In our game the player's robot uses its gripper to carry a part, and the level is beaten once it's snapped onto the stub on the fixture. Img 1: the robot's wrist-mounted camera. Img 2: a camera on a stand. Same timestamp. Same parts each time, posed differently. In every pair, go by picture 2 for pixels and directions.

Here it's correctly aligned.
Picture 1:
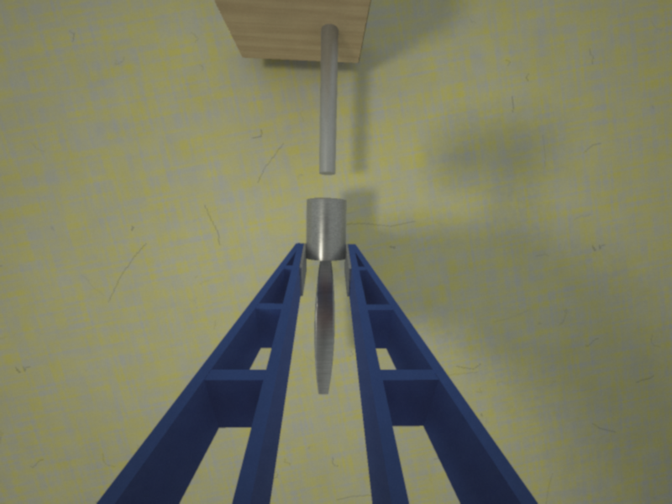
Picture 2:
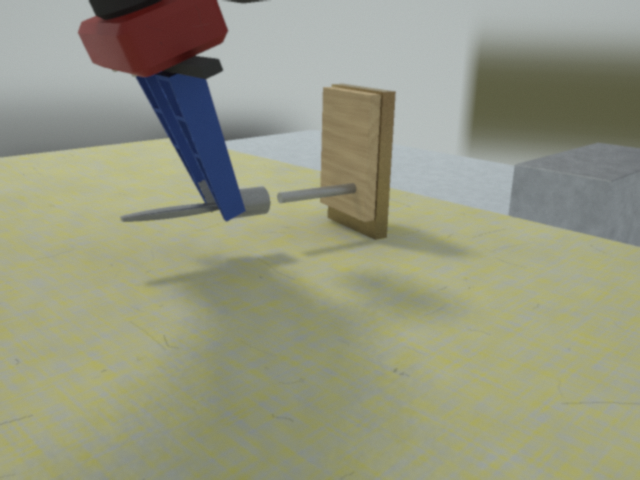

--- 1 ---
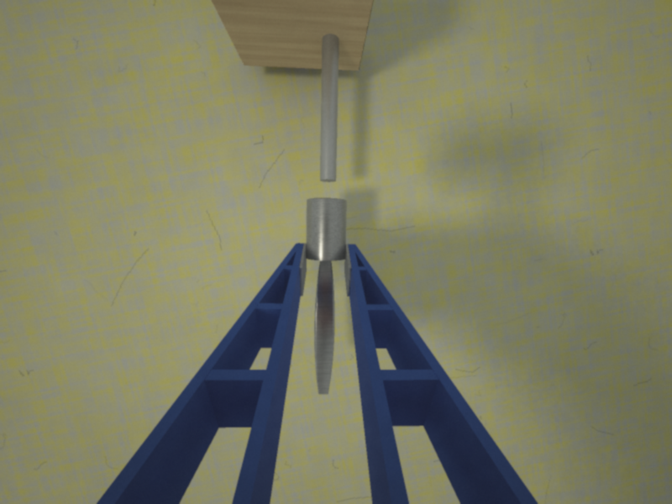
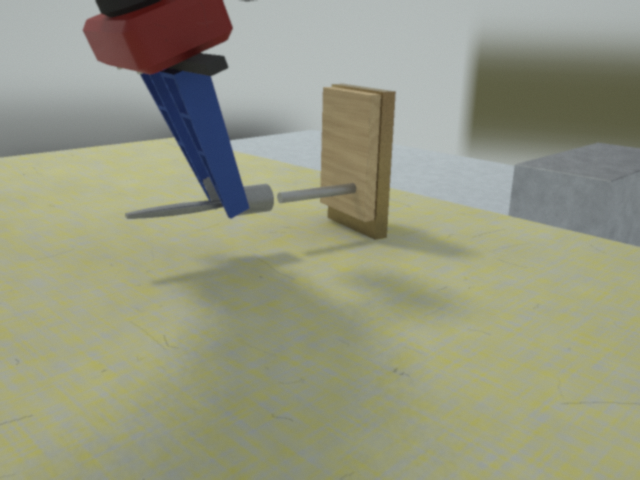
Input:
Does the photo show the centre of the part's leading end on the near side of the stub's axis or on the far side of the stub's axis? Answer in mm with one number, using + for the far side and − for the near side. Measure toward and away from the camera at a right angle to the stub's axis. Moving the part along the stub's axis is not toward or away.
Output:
0.0
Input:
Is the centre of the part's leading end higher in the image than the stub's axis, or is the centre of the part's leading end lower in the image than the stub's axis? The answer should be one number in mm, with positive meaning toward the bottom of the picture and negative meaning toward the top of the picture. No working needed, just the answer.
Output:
-1.3
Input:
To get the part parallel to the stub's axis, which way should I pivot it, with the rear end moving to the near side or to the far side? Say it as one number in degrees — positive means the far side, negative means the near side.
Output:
0
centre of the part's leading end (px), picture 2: (267, 197)
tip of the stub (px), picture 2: (279, 197)
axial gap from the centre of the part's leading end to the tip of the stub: 8.3 mm

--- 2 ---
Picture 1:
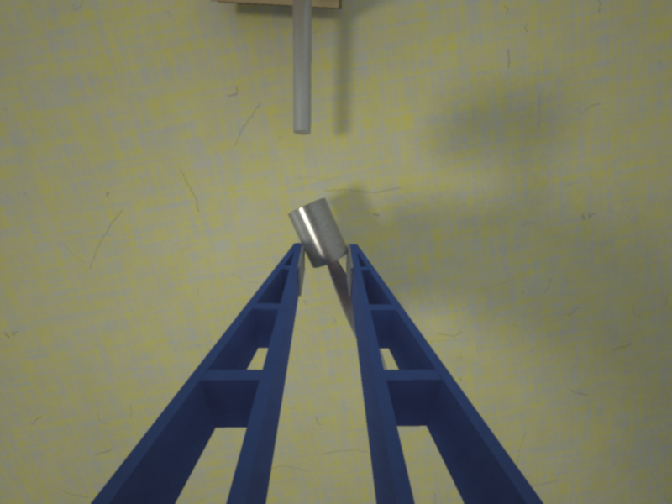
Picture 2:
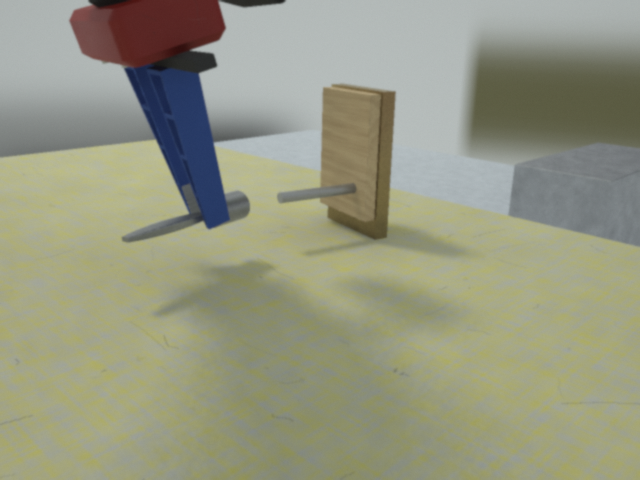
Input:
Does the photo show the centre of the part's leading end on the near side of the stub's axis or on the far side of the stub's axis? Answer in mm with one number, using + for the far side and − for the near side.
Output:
-1.6
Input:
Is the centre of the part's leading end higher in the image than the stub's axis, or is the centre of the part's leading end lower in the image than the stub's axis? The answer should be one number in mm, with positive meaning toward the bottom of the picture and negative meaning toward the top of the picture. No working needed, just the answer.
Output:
0.7
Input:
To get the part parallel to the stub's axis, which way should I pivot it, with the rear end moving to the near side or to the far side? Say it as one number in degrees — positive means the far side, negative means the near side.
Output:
25
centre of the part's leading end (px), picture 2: (239, 204)
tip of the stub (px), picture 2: (279, 197)
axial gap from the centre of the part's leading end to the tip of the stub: 28.4 mm

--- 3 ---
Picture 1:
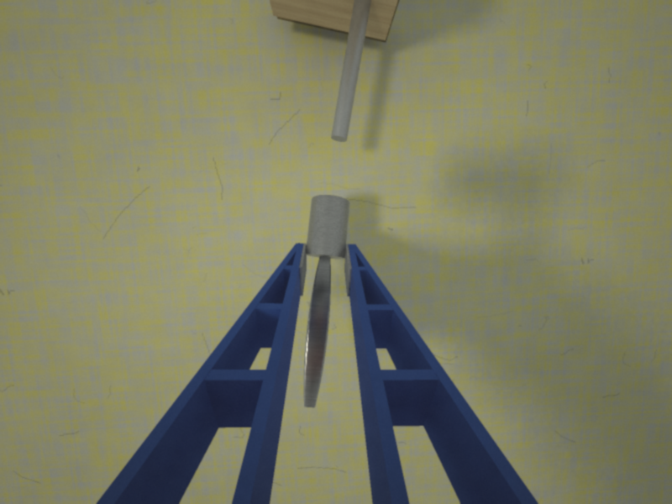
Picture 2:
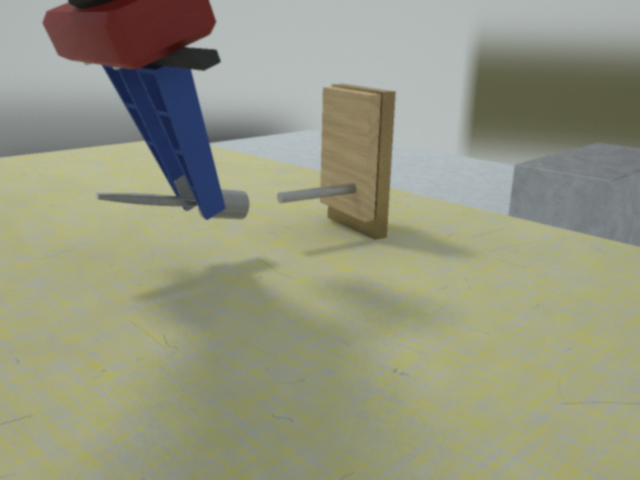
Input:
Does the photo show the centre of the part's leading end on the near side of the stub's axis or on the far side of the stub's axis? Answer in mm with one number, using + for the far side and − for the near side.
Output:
-0.8
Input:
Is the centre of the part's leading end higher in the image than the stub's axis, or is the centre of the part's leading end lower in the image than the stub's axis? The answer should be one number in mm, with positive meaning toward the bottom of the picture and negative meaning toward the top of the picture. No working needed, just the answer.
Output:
1.3
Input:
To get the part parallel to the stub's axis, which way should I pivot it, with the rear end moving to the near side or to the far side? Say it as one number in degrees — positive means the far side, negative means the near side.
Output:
7
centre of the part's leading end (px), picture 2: (242, 205)
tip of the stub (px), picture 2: (279, 197)
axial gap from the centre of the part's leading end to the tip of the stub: 26.2 mm
